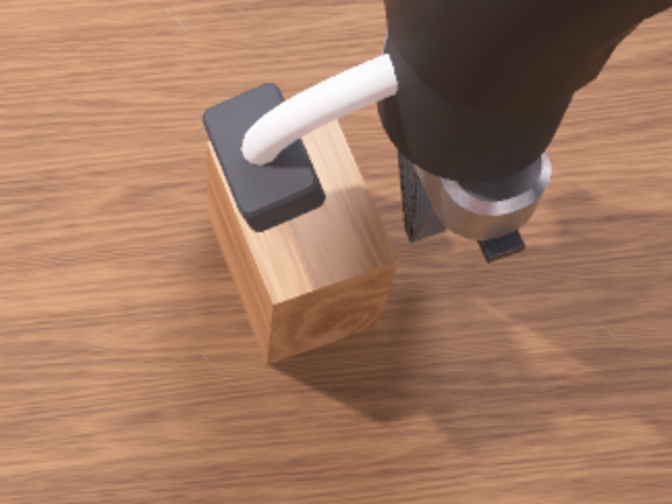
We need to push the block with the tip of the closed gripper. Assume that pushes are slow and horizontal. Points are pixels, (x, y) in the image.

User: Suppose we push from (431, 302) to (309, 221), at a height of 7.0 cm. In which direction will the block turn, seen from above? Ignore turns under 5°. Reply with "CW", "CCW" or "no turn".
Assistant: no turn
